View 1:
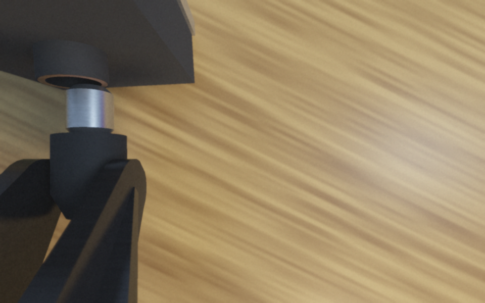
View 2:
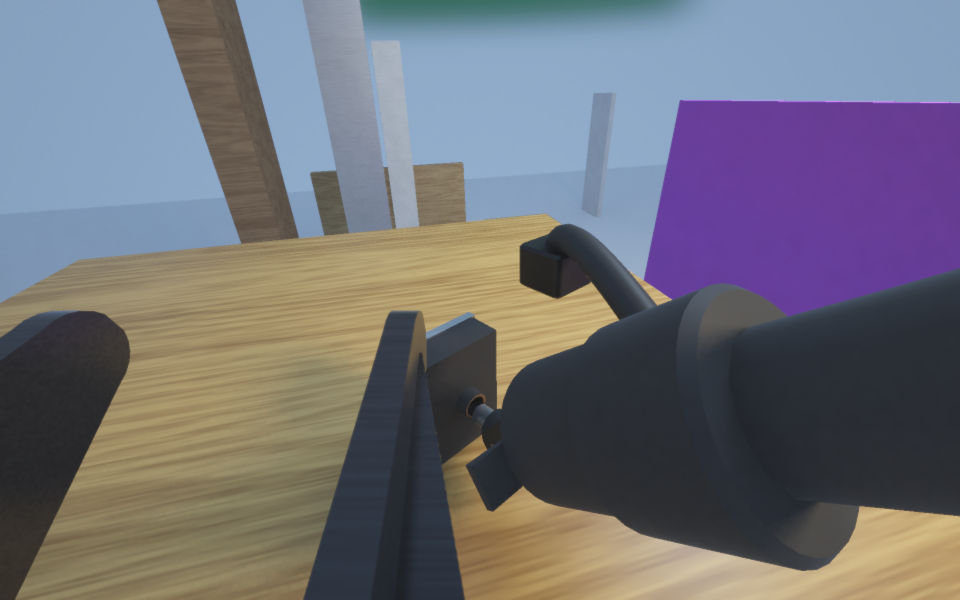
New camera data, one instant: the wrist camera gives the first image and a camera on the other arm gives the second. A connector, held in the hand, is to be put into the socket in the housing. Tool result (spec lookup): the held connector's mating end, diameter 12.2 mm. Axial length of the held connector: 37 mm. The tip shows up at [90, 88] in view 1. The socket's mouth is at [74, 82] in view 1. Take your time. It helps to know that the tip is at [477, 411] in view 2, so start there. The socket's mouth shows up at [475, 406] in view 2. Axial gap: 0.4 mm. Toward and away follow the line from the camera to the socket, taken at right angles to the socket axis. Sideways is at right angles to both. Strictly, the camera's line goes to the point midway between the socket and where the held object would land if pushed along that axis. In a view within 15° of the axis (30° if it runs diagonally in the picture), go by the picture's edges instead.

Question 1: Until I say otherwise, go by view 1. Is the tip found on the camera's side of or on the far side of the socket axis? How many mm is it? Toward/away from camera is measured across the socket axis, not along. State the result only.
Far side, 3.8 mm
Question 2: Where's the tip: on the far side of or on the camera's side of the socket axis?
Far side
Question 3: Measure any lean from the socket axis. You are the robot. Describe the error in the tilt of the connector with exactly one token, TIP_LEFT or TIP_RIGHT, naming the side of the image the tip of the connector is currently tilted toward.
TIP_RIGHT
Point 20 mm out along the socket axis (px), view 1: [80, 156]
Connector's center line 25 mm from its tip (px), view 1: [91, 174]
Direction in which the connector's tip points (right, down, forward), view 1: [-0.03, -1.00, 0.04]
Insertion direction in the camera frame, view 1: [-0.05, -1.00, -0.03]
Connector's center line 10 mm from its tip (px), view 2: [489, 420]
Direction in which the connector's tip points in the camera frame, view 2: [-0.66, -0.29, 0.69]
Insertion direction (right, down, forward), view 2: [-0.68, -0.34, 0.65]
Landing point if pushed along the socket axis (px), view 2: [477, 411]
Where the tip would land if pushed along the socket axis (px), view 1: [90, 86]
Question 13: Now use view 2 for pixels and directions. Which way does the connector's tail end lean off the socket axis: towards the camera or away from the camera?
Towards
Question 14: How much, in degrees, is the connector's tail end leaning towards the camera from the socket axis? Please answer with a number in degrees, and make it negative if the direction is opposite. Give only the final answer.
4
